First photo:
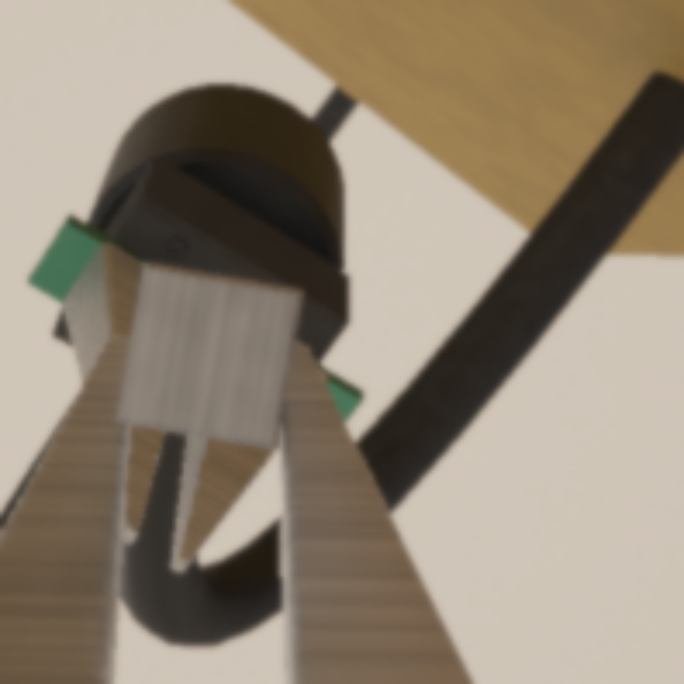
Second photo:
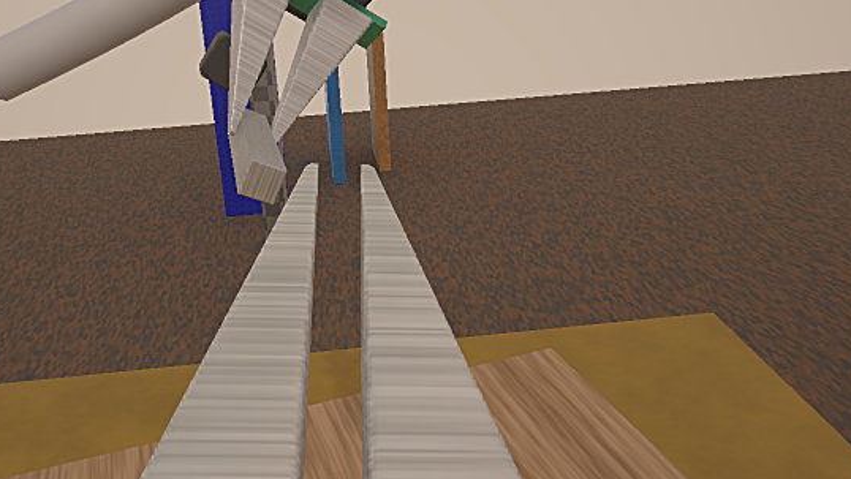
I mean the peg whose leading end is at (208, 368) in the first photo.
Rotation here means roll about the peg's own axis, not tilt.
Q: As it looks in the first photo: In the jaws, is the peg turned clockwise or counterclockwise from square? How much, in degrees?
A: 9° clockwise
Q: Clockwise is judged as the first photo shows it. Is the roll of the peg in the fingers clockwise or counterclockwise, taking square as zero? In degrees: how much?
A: 9° clockwise
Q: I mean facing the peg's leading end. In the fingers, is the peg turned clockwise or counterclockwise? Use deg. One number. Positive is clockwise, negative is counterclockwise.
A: -9
